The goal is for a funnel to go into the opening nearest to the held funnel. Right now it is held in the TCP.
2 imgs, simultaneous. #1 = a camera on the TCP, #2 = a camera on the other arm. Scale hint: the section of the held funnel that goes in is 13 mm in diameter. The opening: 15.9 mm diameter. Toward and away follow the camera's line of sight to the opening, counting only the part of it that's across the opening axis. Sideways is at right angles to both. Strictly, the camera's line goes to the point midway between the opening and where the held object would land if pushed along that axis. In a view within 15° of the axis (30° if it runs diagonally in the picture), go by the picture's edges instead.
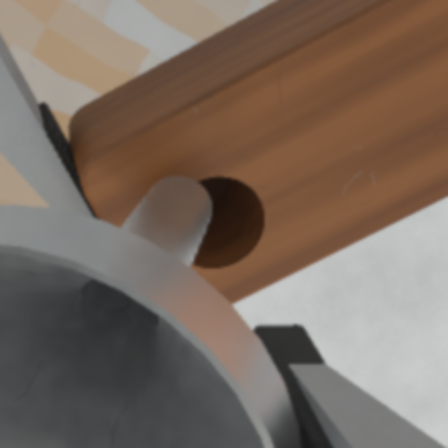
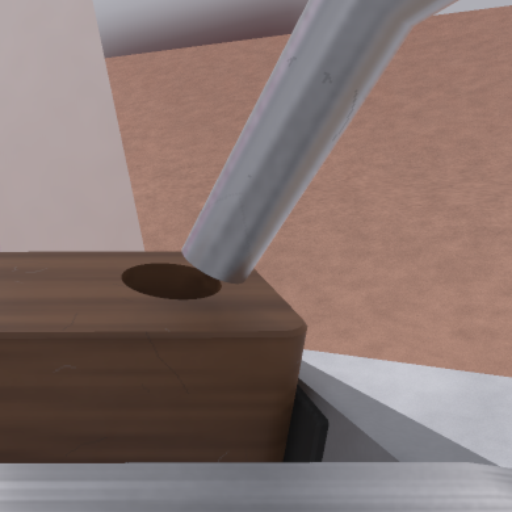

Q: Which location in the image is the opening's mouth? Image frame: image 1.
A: [215, 223]
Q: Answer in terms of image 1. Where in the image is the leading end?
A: [178, 207]
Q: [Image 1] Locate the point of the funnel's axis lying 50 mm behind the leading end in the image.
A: [94, 350]
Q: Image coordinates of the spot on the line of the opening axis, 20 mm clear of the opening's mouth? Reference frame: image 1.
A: [241, 269]
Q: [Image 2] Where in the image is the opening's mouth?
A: [170, 280]
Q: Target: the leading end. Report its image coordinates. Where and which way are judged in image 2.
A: [213, 264]
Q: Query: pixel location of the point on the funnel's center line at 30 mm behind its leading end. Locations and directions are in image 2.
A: [321, 79]
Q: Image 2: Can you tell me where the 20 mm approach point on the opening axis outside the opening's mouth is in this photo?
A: [183, 160]
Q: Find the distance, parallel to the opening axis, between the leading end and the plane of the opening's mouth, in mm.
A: 5.8 mm
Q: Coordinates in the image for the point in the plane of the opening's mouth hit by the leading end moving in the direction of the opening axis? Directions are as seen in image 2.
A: [209, 299]
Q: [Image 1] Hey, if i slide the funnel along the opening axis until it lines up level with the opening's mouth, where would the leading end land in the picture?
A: [172, 195]
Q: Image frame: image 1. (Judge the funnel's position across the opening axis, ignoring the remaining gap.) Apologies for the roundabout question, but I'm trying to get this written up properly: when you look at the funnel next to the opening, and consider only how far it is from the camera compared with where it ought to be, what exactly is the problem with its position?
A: It's too close to the camera
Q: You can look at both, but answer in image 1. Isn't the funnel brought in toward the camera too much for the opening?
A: Yes
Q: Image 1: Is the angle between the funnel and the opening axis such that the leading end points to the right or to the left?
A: Right
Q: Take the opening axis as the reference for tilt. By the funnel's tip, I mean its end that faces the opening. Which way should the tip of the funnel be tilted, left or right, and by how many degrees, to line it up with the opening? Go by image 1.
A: Left, 19.2 degrees
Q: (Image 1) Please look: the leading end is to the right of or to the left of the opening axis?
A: Left
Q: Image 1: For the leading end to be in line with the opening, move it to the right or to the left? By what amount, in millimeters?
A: Right, 4.0 mm
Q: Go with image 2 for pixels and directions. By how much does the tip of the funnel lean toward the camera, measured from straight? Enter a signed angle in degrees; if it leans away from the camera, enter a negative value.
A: -1.8°
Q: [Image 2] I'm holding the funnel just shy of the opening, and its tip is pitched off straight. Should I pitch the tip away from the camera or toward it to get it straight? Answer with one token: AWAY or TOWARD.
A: TOWARD
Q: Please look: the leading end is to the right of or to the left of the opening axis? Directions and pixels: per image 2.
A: Right
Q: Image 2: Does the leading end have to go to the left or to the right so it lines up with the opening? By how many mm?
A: Left, 6.1 mm
